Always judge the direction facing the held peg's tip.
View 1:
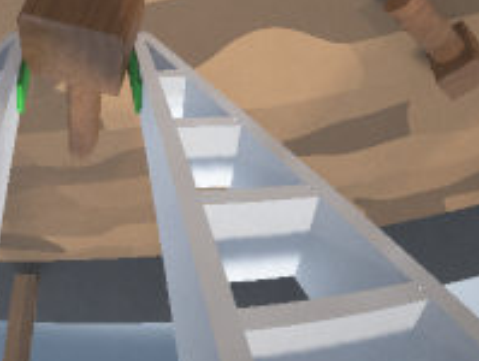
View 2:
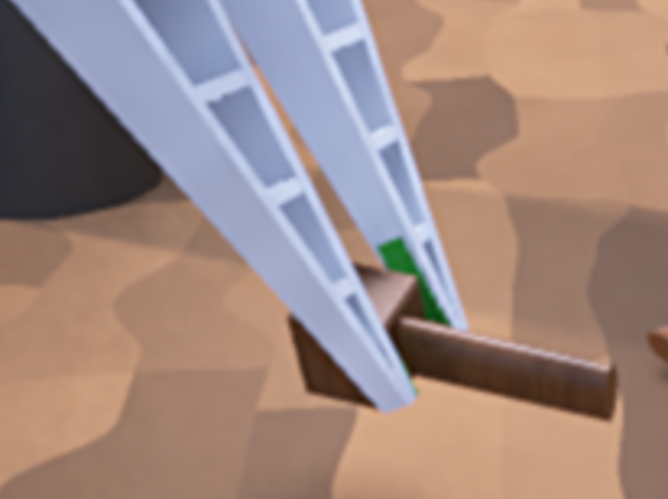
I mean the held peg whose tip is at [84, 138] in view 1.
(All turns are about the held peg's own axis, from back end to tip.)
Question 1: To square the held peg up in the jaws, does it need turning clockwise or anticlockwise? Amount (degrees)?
17° clockwise
